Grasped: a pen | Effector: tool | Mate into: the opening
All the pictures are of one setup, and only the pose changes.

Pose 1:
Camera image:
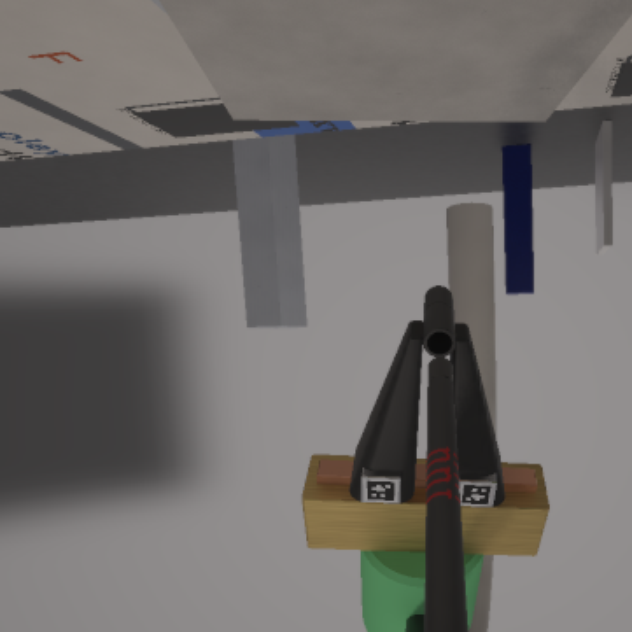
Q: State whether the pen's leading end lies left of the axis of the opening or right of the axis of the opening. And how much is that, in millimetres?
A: 0 mm
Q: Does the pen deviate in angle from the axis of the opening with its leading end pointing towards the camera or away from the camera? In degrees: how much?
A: 0°
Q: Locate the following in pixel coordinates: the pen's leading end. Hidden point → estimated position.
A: (440, 366)
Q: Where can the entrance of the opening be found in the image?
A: (439, 343)

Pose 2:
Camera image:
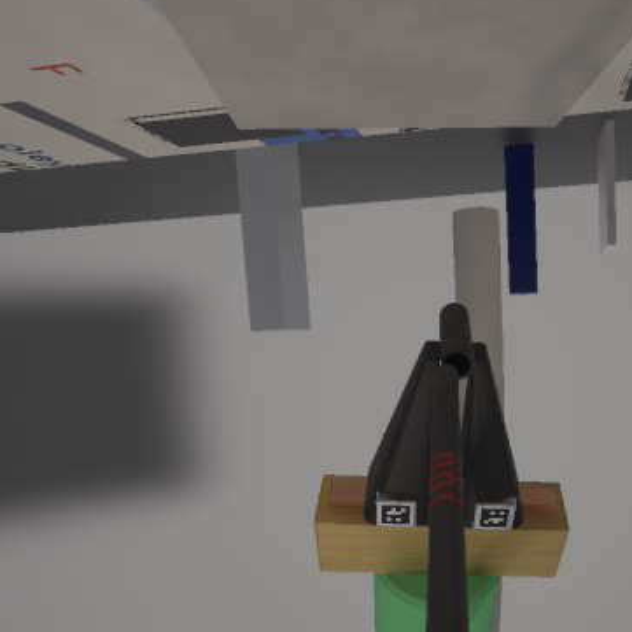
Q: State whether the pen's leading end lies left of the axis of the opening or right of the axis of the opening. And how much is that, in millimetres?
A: 4 mm left
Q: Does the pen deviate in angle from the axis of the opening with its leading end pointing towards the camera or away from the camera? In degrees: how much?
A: 1° away
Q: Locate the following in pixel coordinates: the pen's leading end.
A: (445, 373)
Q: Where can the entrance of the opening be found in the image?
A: (457, 365)

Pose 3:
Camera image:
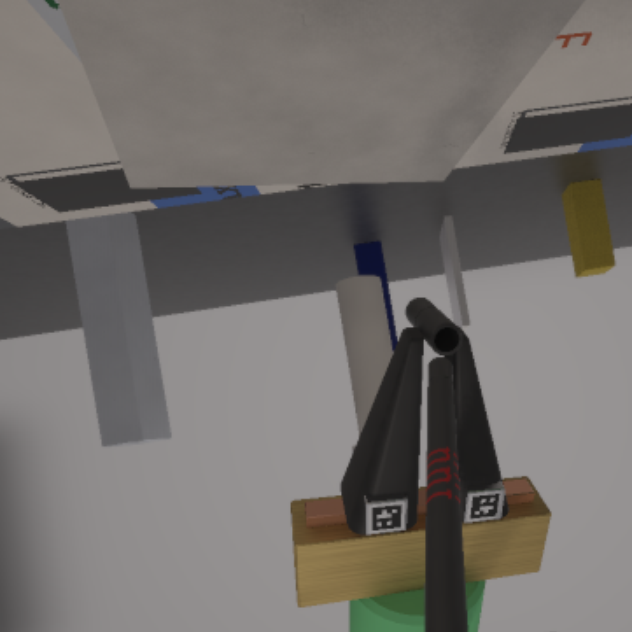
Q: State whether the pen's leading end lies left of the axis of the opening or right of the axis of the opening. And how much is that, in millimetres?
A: 6 mm left
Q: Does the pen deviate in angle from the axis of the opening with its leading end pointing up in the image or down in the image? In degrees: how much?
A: 9° up
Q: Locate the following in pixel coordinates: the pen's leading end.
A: (440, 366)
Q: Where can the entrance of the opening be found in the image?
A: (446, 339)

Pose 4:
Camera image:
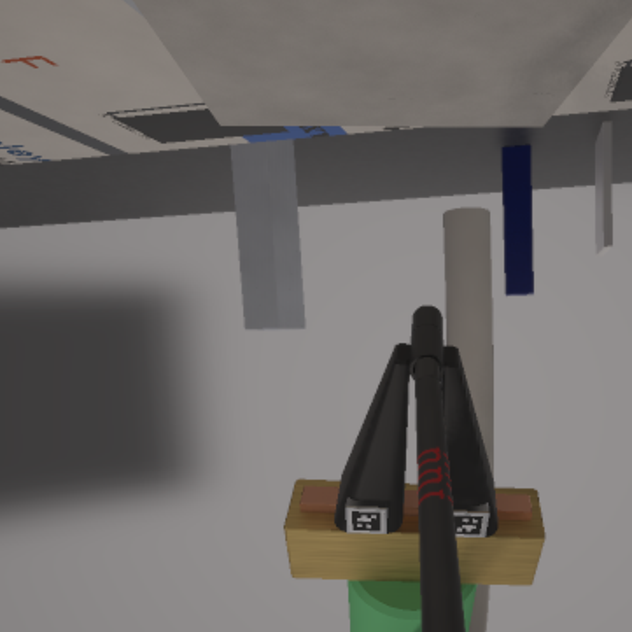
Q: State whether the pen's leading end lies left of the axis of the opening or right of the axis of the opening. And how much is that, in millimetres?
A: 0 mm
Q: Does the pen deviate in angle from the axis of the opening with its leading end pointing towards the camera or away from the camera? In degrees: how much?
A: 0°
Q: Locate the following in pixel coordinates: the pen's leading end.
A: (426, 366)
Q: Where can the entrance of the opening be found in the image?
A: (426, 369)

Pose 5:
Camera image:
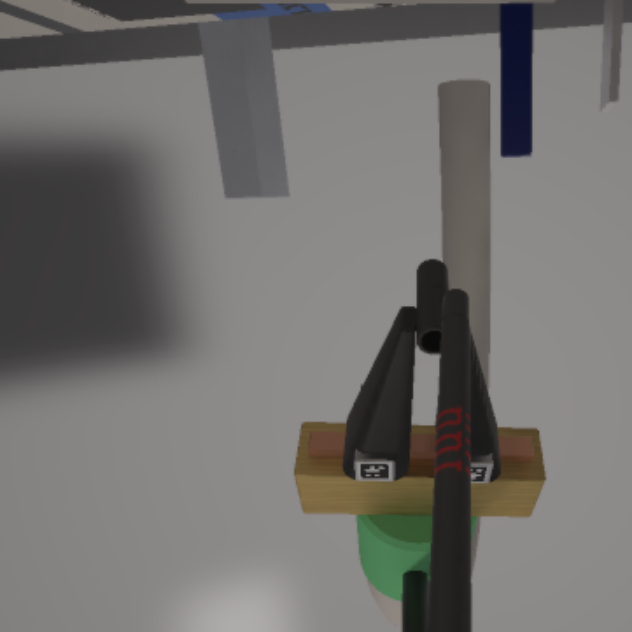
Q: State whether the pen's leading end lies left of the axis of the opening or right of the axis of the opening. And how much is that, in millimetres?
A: 8 mm right
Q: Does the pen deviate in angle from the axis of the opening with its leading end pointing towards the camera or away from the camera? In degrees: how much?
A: 0°
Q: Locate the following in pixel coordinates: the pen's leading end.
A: (456, 298)
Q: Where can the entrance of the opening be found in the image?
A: (434, 341)

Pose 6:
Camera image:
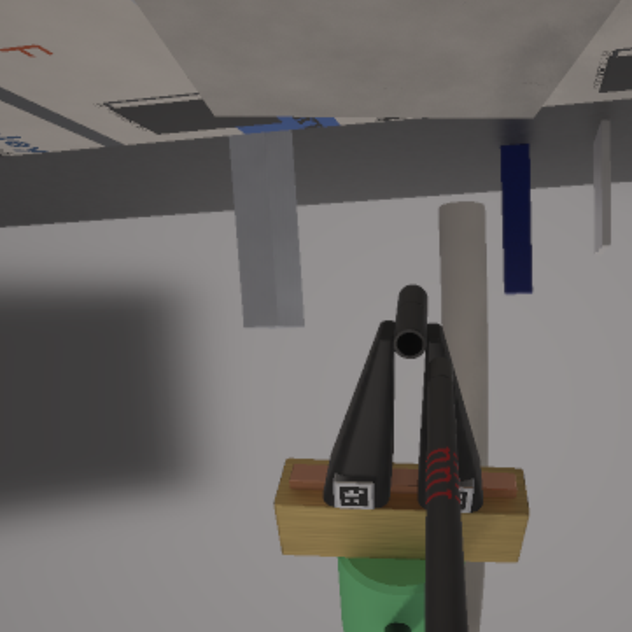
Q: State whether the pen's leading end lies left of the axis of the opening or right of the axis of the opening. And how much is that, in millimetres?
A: 11 mm right
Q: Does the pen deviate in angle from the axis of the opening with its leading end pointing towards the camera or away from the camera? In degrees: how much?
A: 0°
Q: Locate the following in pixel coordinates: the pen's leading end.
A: (440, 366)
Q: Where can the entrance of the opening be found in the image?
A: (409, 344)

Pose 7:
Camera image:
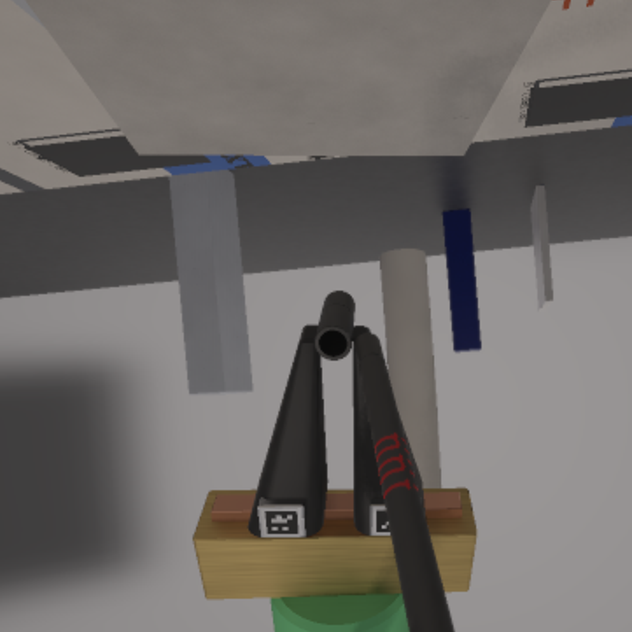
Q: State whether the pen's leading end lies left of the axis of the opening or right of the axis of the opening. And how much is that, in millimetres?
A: 11 mm right
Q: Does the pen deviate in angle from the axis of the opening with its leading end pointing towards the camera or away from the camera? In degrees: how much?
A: 10° towards
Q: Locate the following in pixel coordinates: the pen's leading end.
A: (367, 342)
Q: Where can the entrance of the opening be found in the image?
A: (333, 343)

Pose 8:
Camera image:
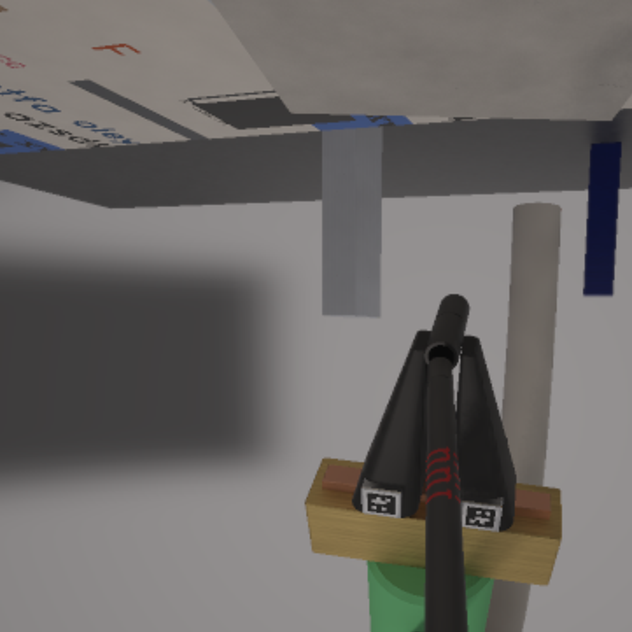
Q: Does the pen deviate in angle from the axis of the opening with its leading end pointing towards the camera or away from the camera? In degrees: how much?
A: 2° away
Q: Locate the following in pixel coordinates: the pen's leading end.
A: (440, 366)
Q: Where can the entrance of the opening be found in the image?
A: (441, 357)
